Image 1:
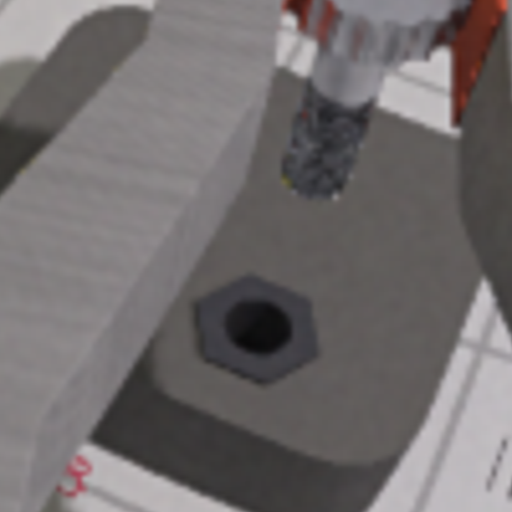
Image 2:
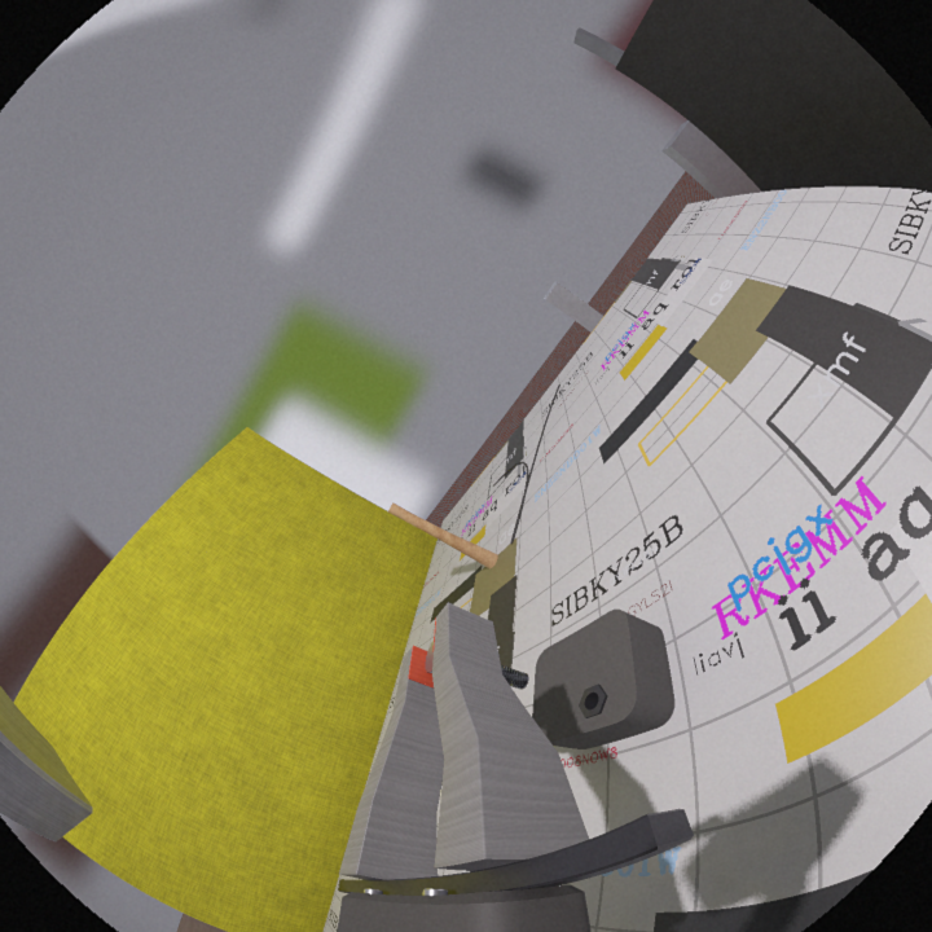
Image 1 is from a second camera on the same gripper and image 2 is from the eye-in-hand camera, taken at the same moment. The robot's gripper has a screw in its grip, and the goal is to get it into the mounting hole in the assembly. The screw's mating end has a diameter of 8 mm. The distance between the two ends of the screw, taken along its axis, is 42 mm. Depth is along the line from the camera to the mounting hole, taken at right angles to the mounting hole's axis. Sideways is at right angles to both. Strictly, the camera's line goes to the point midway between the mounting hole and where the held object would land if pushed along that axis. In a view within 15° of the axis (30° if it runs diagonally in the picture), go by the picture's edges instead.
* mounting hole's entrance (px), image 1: [258, 326]
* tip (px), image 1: [313, 175]
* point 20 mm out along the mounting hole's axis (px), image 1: [279, 262]
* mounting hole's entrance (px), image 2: [591, 701]
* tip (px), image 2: [523, 681]
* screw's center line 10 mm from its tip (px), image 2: [504, 675]
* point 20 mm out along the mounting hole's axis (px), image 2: [561, 693]
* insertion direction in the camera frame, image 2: [0.85, 0.49, 0.16]
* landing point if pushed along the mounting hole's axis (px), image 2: [592, 700]
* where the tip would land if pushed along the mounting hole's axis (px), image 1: [262, 326]
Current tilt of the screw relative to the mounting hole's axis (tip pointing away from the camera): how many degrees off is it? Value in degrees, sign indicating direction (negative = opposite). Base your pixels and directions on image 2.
0.0
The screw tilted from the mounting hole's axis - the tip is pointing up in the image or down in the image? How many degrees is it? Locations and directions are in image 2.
0.0°
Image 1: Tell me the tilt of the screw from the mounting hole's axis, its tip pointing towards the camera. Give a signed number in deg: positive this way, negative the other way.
0.0
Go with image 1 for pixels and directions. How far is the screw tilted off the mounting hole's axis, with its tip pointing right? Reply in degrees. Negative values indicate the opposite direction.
-0.1
